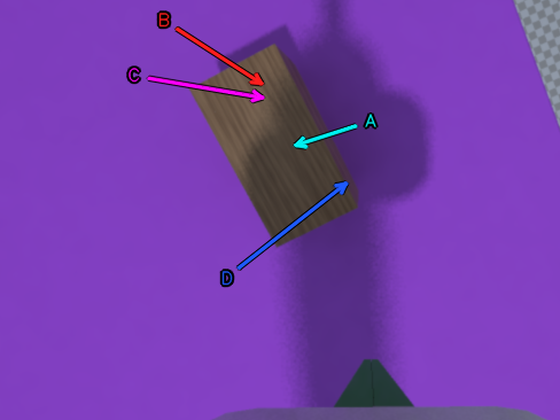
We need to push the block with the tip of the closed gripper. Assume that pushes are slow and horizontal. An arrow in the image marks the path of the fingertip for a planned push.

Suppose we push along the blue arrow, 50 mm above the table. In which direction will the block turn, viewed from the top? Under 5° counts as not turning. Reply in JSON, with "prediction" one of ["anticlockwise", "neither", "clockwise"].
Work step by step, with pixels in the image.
The push goes from (238, 267) to (345, 183).
In the image, it goes mostly right.
The center of mass is at (286, 147).
The push's line passes below the center of mass.
Pushing right, below the center of mass, turns it counterclockwise.
Answer: {"prediction": "anticlockwise"}
